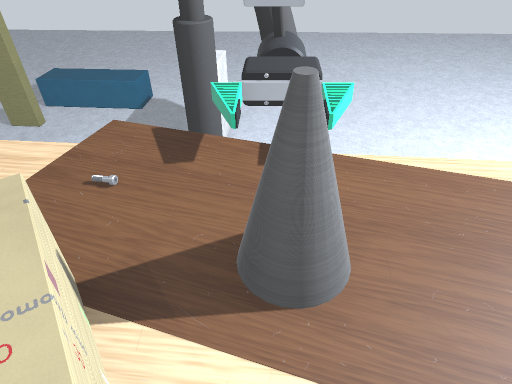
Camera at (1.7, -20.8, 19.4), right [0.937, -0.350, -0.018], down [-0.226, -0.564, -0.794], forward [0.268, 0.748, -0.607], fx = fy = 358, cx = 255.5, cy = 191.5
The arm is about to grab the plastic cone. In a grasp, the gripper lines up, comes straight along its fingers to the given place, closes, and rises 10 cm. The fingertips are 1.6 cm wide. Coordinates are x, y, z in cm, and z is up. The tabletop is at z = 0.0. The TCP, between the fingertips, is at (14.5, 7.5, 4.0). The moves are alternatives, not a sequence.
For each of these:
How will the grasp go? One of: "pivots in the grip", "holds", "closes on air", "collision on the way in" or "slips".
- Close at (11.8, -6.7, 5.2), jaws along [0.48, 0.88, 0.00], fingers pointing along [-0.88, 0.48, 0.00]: slips
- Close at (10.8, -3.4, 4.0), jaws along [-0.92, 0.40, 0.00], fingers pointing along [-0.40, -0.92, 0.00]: slips
